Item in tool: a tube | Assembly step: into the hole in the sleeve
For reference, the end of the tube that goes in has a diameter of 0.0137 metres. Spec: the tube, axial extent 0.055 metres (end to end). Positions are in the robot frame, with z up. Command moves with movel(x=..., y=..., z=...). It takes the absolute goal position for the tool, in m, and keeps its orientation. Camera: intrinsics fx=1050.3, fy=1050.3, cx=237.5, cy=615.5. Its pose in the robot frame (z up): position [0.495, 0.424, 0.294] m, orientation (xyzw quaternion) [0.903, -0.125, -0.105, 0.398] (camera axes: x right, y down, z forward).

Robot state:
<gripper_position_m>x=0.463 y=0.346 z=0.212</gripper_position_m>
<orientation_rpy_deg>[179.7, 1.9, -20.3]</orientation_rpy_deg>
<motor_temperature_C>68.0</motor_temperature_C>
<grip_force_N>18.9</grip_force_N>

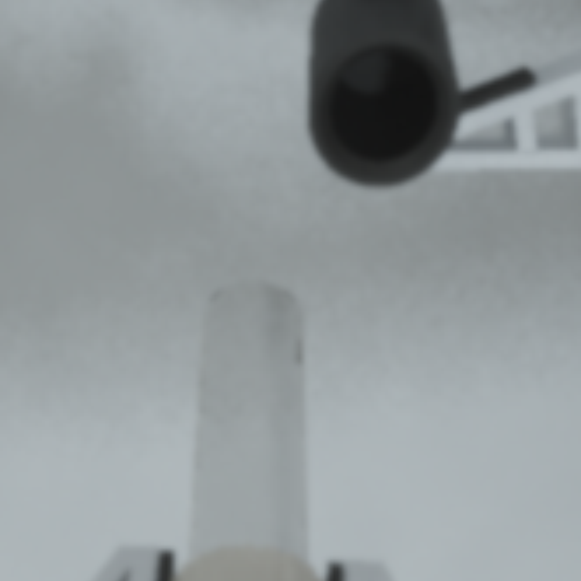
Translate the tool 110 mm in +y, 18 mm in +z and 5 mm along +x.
movel(x=0.468, y=0.456, z=0.230)
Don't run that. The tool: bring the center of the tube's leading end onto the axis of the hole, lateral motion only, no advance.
movel(x=0.485, y=0.361, z=0.211)
